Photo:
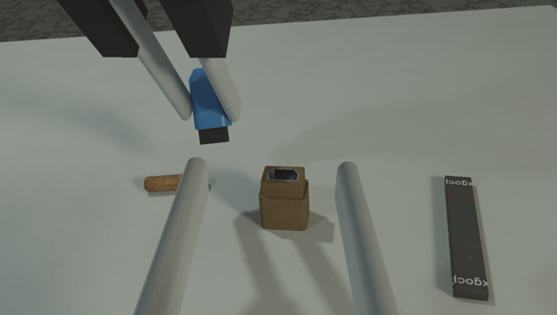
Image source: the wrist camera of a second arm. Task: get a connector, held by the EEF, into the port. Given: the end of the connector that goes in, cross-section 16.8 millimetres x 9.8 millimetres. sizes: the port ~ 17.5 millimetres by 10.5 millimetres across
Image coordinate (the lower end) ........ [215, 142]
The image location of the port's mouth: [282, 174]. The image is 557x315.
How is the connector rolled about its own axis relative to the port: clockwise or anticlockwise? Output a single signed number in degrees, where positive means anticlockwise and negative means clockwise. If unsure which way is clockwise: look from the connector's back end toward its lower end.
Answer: -1
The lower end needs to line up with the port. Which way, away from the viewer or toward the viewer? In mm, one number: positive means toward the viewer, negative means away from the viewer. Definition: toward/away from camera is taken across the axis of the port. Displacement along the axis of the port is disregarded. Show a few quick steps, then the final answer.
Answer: Lower end at [215, 142], port at [282, 174]
Gap along the axis ≈ 14.7 mm
Pushed straight in, it lands at [218, 163]
Its miss has a component of 18.3 px away from the viewer
Scale that way ≈ 0.92 px/mm
Offset = 18.3 / 0.92 = 19.9 mm
Answer: 19.9
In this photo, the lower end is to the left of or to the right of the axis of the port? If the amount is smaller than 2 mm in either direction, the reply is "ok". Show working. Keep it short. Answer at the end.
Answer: Lower end at [215, 142], port at [282, 174]
Gap along the axis ≈ 14.7 mm
Pushed straight in, it lands at [218, 163]
Its miss has a component of 62.3 px to the left
Scale that way ≈ 1.66 px/mm
Offset = 62.3 / 1.66 = 37.5 mm
Answer: left
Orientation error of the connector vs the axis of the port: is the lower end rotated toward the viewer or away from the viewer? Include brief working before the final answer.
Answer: If it were straight, the connector would be seen about 60° from end-on
It's seen about 87° from end-on
Its back end leans 87 - 60 = 27° away from the viewer, so its lower end points toward the viewer
Answer: toward
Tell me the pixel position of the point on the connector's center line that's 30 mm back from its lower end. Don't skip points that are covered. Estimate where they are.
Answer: [209, 93]
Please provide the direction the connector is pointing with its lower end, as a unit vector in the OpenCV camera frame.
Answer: [0.12, 0.99, 0.09]
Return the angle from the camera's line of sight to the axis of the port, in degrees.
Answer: 55°
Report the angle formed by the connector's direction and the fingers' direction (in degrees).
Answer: 61°
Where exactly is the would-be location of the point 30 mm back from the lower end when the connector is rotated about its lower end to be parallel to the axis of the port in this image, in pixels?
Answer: [209, 98]
